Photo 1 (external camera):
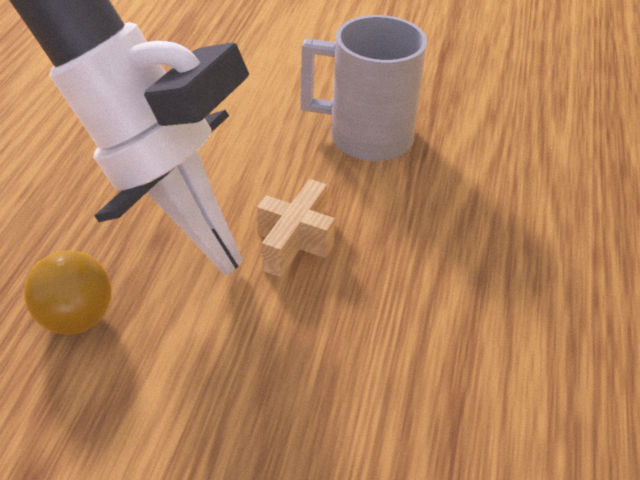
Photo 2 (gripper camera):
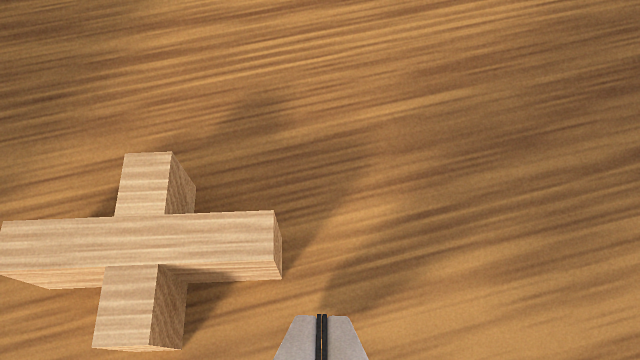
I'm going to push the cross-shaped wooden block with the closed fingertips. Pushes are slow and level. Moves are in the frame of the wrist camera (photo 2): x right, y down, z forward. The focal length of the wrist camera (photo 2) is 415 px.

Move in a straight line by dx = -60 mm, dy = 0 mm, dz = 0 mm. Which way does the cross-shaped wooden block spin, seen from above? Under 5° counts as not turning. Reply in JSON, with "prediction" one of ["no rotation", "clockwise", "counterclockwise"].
{"prediction": "clockwise"}

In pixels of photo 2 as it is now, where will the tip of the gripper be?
(132, 325)

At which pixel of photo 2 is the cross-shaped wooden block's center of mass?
(153, 252)

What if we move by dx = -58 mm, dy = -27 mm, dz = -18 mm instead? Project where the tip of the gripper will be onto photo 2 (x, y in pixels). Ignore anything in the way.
(108, 250)
